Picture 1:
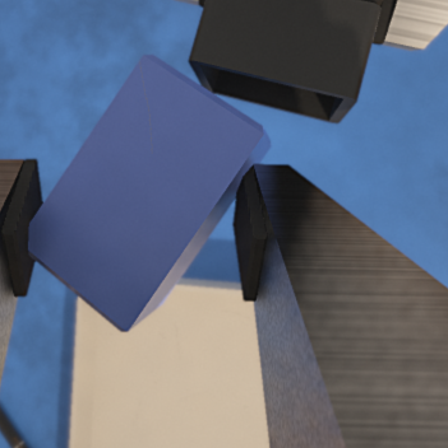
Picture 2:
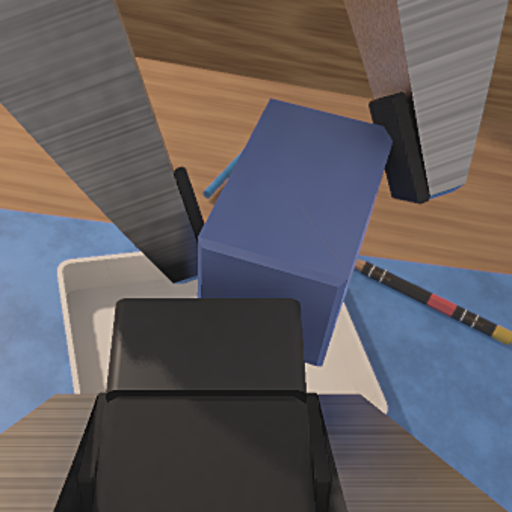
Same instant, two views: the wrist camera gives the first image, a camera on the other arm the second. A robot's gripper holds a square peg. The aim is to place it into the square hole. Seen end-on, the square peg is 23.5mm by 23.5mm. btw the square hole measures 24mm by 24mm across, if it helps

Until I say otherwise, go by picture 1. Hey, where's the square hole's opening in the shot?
(269, 95)
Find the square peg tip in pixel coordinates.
(215, 99)
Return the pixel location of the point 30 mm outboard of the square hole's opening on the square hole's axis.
(226, 254)
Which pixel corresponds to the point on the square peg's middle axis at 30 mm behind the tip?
(121, 237)
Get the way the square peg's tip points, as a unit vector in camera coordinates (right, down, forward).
[0.56, -0.83, -0.04]
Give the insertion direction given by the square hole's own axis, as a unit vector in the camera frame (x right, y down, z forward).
[0.28, -0.96, 0.09]
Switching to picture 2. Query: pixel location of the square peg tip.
(262, 310)
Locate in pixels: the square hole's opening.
(210, 348)
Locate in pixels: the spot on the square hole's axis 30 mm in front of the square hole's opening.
(212, 215)
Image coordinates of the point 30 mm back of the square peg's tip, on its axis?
(310, 193)
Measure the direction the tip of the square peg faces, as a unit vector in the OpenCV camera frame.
[-0.33, 0.77, -0.54]
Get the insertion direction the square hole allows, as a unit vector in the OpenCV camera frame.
[0.00, 0.85, -0.53]
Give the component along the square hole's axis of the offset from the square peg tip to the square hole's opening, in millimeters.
4 mm
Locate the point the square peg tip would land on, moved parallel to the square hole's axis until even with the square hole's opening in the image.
(263, 331)
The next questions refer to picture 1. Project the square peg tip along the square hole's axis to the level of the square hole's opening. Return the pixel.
(221, 77)
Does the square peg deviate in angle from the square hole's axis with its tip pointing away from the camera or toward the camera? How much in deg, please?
toward, 5°
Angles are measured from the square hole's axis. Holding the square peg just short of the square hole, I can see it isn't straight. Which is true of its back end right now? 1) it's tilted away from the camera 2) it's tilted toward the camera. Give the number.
1
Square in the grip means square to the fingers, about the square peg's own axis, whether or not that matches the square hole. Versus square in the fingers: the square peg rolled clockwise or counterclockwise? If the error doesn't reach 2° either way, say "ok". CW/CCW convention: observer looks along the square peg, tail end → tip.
counterclockwise
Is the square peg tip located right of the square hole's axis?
no
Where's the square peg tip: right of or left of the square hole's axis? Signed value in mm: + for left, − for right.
9
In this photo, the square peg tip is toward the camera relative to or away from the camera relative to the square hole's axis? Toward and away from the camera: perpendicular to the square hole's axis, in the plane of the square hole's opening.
toward
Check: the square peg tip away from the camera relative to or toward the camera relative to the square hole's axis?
toward
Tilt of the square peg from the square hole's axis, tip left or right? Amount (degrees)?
right, 19°
